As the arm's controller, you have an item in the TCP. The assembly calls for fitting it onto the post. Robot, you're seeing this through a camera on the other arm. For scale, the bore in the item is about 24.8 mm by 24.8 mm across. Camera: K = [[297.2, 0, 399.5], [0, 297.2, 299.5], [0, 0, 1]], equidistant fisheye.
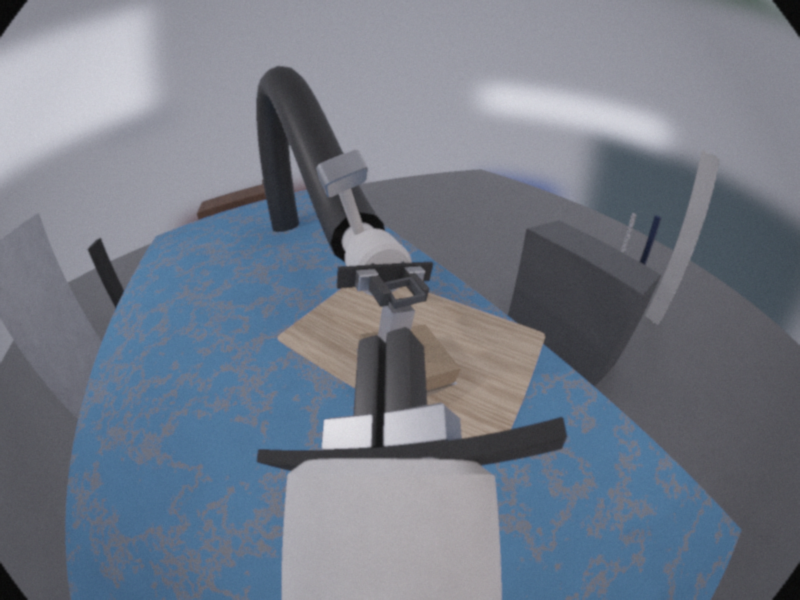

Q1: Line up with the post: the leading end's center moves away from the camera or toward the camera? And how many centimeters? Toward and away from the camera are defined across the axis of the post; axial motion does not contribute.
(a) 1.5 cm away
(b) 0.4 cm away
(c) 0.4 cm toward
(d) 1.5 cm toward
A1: b

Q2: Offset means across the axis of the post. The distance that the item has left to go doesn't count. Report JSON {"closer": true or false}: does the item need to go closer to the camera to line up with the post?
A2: {"closer": false}

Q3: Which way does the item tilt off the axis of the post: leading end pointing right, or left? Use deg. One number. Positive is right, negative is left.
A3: 5.5

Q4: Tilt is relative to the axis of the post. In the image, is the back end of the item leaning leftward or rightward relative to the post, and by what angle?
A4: Leftward, 5.5°

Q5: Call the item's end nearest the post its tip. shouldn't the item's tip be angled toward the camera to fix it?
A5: yes
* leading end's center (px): (403, 295)
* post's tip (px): (399, 305)
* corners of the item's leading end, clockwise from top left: (381, 289), (410, 283), (425, 301), (394, 309)
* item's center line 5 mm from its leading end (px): (403, 291)
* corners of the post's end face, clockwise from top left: (383, 299), (404, 297), (415, 310), (392, 313)
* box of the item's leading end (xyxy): [381, 283, 425, 309]
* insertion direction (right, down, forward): [-0.16, 0.84, 0.52]
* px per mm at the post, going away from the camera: 0.5
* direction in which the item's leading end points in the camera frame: [-0.05, 0.77, 0.63]
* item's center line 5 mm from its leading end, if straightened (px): (403, 291)
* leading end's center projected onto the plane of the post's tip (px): (400, 308)
